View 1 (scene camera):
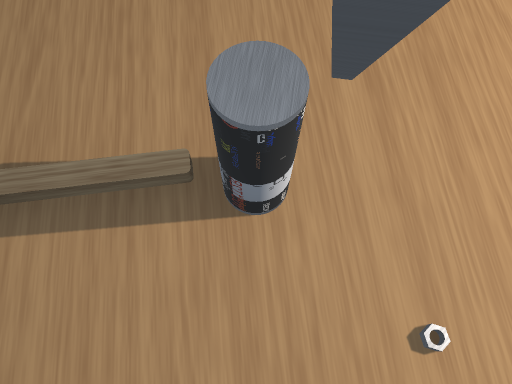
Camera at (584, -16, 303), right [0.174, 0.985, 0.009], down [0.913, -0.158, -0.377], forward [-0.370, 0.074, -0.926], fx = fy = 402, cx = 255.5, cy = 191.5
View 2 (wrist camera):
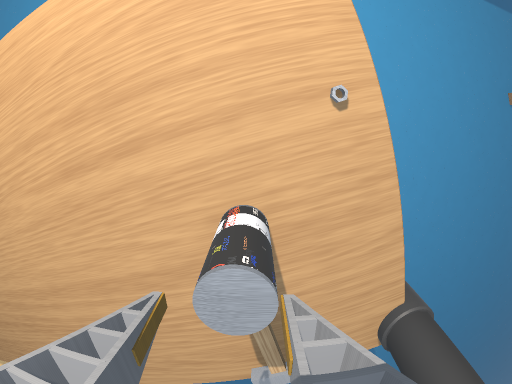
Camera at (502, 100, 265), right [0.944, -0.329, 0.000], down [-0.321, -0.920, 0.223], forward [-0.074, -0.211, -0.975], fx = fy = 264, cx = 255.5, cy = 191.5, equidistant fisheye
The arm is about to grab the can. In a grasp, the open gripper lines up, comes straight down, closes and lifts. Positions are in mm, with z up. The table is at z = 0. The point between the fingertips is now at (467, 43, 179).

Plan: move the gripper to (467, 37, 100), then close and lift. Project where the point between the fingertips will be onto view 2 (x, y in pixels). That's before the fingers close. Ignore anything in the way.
(239, 240)

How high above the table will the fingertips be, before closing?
100 mm

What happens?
A finger catches its edge, and pushes it aside.

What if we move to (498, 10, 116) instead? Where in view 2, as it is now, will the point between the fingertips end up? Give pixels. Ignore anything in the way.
(296, 270)

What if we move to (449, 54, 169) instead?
(177, 279)

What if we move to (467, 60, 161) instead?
(211, 248)

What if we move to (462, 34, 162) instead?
(222, 299)

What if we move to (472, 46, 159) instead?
(233, 271)

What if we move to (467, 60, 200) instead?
(192, 301)

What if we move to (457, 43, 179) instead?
(199, 308)

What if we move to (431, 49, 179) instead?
(141, 308)
